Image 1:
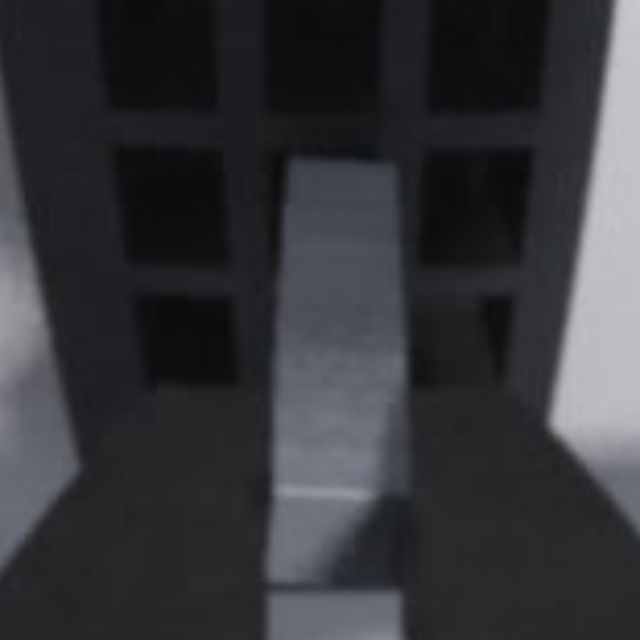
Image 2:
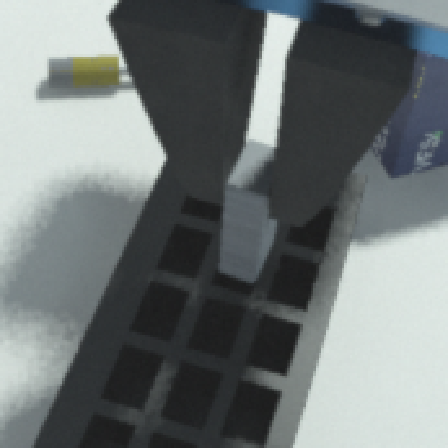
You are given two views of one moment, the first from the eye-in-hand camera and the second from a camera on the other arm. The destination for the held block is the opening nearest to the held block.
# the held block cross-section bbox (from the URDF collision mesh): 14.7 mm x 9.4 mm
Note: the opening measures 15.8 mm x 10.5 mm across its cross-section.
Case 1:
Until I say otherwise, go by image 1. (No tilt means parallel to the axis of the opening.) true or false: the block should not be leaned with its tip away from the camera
false
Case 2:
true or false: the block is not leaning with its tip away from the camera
true
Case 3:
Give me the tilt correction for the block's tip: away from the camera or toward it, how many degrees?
Away from the camera, 4°
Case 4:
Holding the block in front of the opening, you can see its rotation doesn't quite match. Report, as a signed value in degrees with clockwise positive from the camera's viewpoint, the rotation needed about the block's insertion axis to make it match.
-5 degrees
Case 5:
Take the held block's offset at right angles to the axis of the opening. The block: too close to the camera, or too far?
Too close
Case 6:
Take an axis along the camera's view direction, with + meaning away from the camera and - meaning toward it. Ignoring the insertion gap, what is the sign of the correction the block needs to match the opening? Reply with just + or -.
+
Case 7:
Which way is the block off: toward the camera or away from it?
Toward the camera, 2 mm.
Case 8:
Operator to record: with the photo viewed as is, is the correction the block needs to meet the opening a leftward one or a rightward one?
Leftward
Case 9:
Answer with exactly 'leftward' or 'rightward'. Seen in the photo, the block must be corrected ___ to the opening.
leftward
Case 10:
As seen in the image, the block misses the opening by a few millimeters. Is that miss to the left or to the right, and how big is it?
To the right, 1 mm
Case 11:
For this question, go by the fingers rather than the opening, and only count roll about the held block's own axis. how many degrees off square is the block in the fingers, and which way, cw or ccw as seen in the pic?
5° cw
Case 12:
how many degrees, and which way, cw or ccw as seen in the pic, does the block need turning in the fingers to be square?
5° ccw
